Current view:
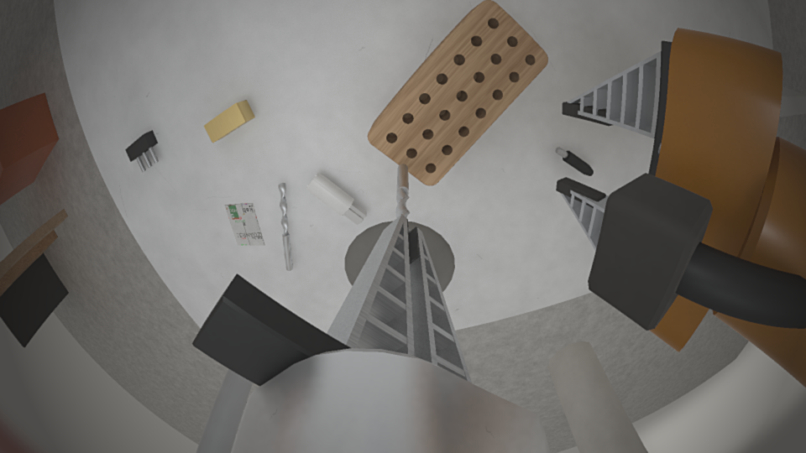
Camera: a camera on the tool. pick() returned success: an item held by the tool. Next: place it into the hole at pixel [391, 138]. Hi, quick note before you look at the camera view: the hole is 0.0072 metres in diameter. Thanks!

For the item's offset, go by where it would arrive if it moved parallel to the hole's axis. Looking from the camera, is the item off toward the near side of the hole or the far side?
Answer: Far side
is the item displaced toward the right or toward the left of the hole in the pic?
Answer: toward the right
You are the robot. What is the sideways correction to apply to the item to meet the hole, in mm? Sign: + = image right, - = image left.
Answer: -8.3 mm
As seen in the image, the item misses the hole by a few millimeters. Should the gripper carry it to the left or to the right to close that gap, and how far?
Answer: To the left, 8.3 mm
